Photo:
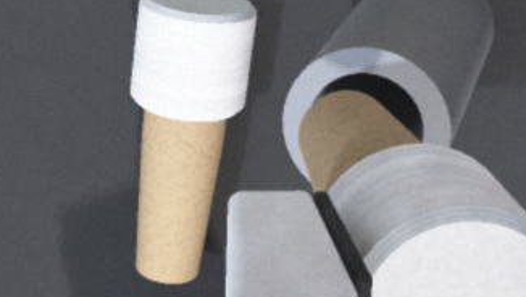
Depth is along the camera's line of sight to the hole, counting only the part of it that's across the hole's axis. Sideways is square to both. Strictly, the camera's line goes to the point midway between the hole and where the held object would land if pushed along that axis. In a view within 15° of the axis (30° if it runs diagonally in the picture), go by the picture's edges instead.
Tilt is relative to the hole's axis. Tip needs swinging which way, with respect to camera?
Toward the camera.

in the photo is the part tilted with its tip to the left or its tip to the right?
left

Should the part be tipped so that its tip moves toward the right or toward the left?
Its tip should move toward the right.

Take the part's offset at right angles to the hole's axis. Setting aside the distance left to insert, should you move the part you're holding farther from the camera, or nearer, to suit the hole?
Farther

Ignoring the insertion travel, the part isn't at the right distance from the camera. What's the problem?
It's too close to the camera.

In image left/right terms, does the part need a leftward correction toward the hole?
No

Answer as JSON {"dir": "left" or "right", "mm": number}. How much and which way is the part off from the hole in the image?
{"dir": "left", "mm": 1.6}

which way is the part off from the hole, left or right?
left
